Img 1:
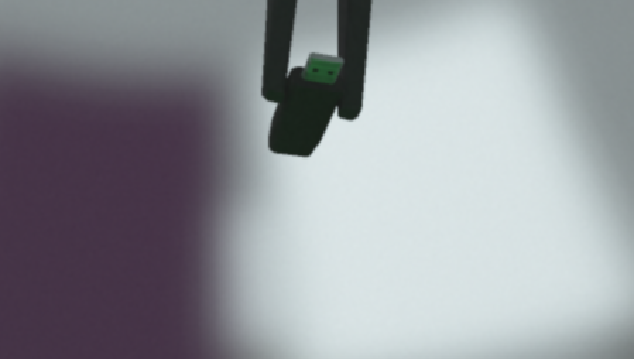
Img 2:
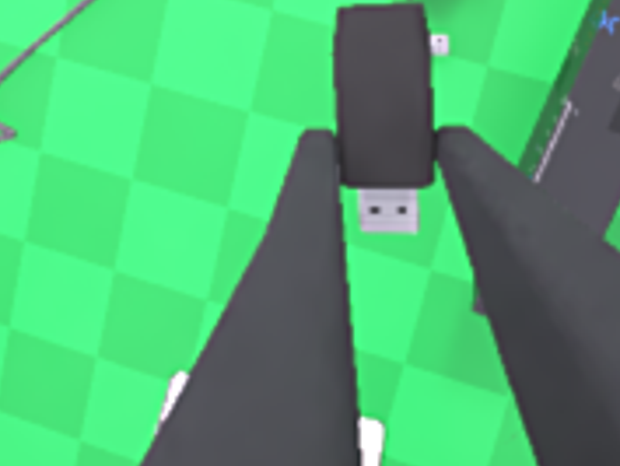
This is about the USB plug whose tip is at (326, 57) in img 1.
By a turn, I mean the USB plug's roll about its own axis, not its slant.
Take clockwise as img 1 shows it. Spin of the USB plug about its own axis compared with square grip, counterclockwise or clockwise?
Counterclockwise

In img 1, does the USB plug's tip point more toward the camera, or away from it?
Toward

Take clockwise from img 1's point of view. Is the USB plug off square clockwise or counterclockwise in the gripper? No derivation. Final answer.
Counterclockwise
